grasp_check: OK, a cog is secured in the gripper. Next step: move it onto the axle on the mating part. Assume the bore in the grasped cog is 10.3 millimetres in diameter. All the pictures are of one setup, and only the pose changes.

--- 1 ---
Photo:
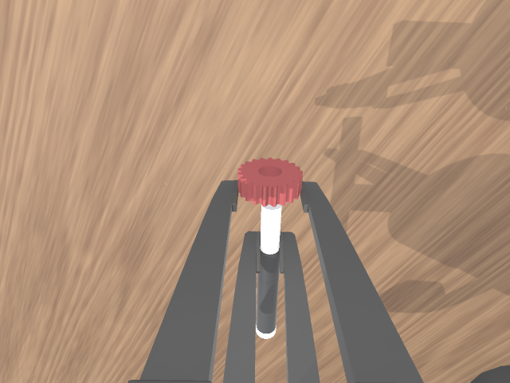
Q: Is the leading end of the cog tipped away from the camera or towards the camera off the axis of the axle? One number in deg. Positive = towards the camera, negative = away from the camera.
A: 0
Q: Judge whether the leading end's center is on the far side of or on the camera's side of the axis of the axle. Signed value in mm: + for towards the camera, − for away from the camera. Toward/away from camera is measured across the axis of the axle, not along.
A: 1.6
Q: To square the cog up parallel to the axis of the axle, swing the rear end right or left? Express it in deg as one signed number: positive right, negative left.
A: 0

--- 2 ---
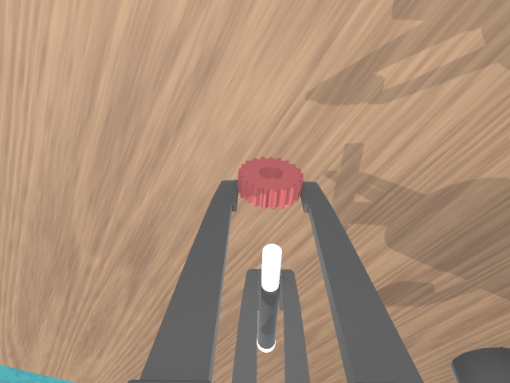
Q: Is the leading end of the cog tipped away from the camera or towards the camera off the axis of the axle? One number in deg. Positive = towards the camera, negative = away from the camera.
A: 4
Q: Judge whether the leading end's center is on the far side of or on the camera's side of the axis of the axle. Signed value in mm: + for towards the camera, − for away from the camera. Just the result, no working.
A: -8.1
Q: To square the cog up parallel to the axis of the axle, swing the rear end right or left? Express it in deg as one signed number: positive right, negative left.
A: -2

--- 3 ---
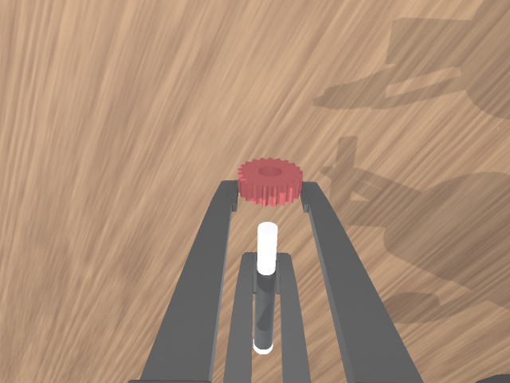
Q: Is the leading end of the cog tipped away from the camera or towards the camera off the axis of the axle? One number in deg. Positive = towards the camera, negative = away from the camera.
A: 0
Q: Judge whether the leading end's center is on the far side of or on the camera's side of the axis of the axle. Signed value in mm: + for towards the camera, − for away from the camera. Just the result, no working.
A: 0.0
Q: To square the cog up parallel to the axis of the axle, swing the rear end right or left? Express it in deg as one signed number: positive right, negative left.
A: 0

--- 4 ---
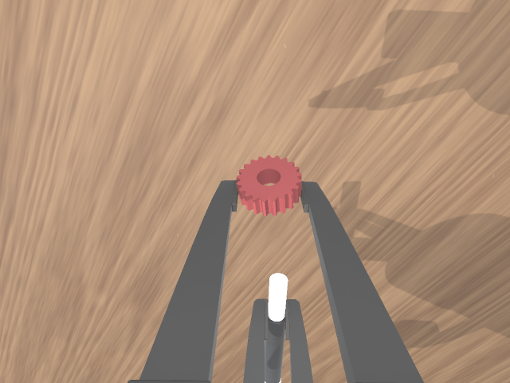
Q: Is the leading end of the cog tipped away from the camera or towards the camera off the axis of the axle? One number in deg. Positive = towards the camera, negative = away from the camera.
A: -17
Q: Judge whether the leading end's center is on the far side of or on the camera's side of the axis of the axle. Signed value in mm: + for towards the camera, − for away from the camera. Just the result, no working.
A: -3.1
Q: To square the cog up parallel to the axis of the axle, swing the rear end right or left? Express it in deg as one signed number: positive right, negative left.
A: 5

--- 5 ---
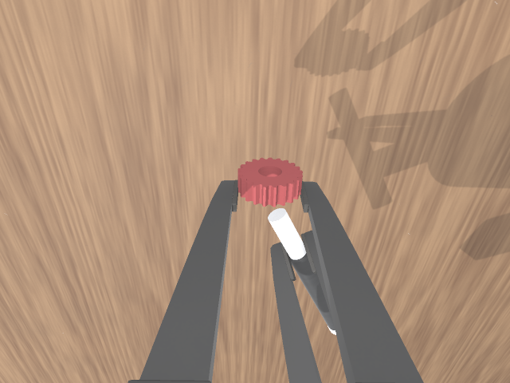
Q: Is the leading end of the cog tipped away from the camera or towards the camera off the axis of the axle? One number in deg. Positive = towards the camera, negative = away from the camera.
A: -7
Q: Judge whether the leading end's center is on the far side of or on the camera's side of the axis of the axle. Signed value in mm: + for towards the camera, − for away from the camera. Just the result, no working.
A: 3.6
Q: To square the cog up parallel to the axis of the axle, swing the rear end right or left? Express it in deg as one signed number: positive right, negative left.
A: -26

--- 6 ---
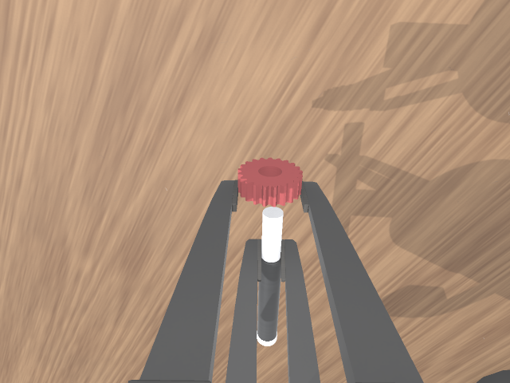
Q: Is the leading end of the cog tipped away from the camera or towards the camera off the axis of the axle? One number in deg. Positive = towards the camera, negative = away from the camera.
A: 0
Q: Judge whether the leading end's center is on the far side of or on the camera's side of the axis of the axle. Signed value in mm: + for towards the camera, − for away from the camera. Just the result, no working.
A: -1.2
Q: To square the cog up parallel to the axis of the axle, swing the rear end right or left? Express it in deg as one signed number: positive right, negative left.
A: 0

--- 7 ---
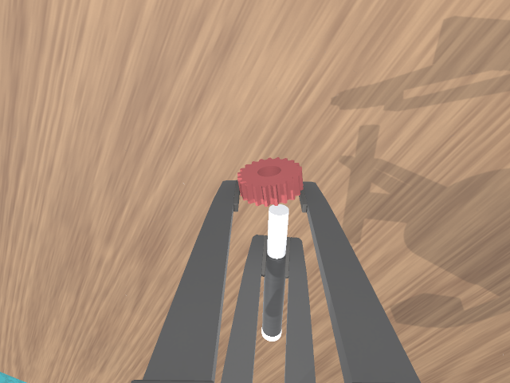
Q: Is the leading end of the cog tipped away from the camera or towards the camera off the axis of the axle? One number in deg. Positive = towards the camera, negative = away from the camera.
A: 0
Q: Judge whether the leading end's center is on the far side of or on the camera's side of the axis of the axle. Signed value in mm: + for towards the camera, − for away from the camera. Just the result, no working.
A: 2.6
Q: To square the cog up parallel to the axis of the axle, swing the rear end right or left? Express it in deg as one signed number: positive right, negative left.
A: 8

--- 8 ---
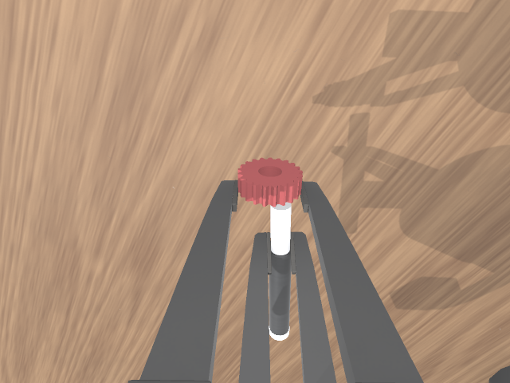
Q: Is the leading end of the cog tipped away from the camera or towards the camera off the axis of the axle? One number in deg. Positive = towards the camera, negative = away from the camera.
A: 0
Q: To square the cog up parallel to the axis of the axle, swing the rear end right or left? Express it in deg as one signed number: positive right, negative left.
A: -2
